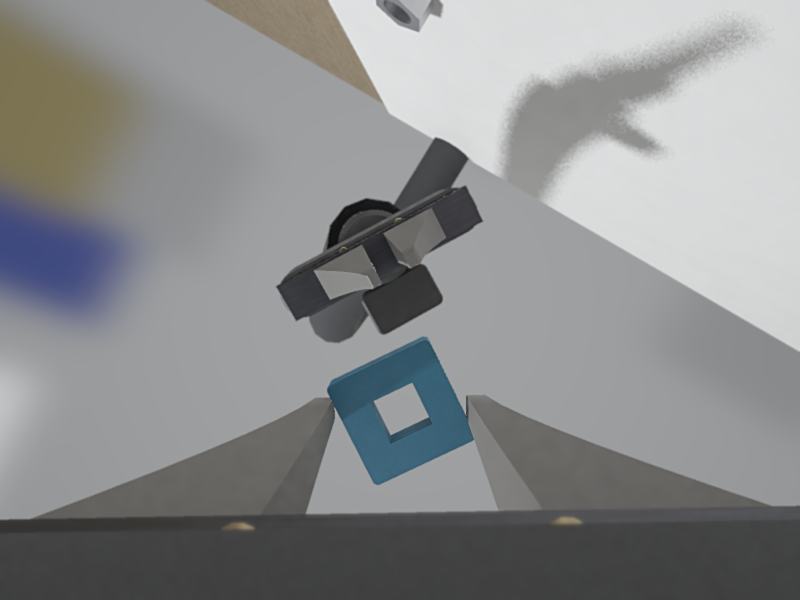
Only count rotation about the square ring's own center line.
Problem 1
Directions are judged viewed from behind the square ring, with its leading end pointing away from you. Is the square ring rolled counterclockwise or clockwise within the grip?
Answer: counterclockwise

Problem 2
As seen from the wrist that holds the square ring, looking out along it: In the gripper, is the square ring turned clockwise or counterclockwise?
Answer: counterclockwise

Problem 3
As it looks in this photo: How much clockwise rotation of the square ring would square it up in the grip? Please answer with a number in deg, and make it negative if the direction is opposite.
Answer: +25.0
